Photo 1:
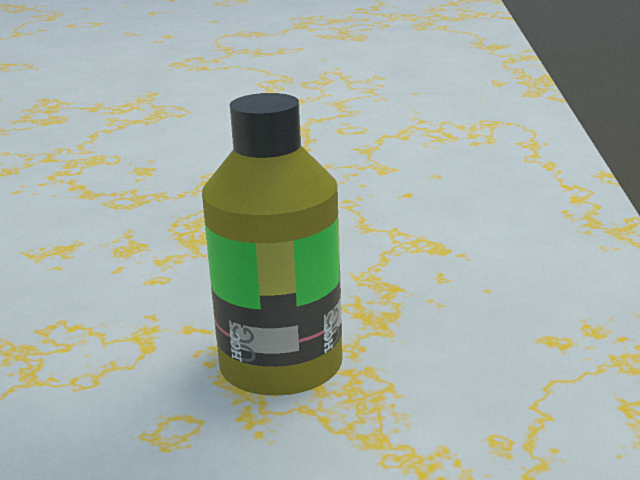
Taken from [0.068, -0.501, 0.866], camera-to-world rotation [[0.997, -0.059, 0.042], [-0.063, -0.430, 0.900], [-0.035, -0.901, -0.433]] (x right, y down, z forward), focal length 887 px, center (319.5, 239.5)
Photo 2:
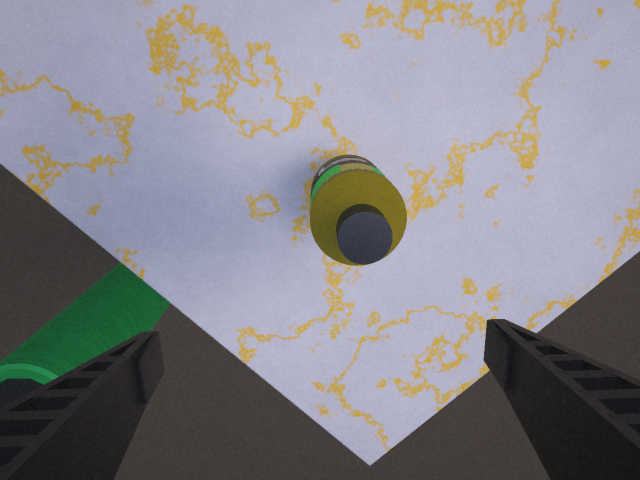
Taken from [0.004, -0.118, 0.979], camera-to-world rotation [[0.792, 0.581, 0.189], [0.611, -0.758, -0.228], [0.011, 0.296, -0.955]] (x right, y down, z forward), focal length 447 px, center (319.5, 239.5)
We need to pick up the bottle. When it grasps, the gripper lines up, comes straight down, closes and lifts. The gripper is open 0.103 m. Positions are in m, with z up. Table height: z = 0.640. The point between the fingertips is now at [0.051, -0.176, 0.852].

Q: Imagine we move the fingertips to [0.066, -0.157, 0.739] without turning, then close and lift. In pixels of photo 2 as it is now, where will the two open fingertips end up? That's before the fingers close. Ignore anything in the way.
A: [269, 233] and [453, 226]

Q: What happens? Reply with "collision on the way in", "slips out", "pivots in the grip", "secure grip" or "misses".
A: secure grip
